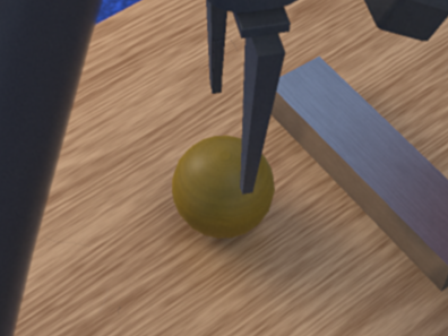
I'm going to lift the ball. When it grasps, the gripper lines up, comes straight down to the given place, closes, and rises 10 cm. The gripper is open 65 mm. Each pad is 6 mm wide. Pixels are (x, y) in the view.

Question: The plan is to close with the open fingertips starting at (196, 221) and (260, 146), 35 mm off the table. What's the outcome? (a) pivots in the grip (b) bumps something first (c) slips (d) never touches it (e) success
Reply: e
